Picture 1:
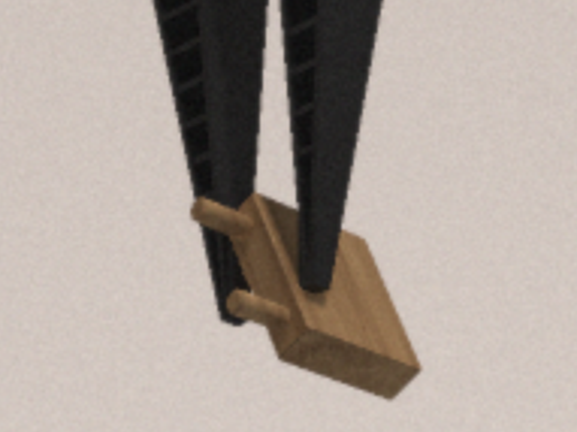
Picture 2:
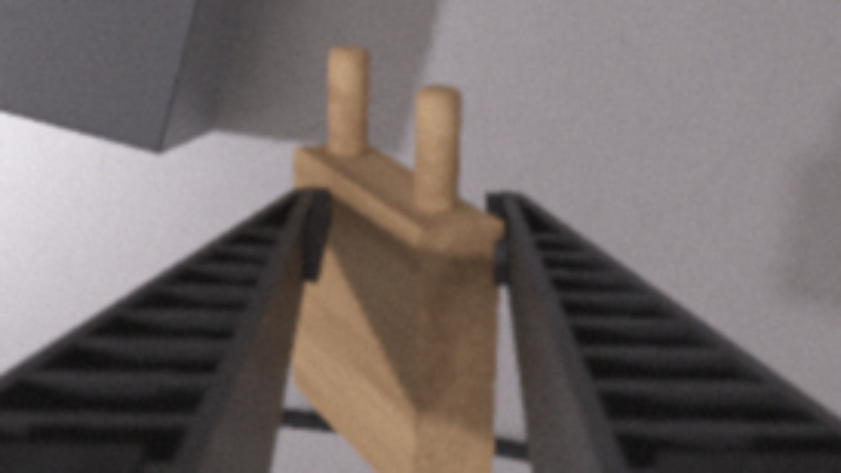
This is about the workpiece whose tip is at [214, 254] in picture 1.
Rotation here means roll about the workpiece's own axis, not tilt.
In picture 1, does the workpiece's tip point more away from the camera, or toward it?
Toward

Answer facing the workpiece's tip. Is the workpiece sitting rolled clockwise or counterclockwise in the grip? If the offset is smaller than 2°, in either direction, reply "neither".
Counterclockwise

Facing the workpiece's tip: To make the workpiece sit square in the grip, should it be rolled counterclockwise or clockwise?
Clockwise
